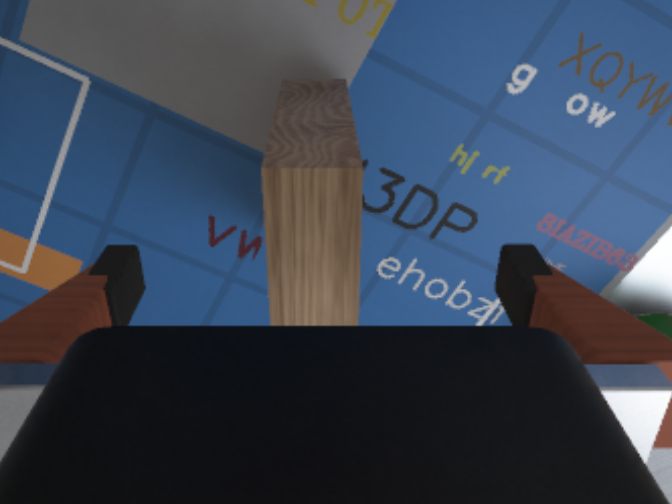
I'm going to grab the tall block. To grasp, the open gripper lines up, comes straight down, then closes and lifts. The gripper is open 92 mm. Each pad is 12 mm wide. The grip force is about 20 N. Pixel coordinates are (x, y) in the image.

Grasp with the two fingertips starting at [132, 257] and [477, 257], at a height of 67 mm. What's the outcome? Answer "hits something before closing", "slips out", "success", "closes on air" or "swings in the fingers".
success
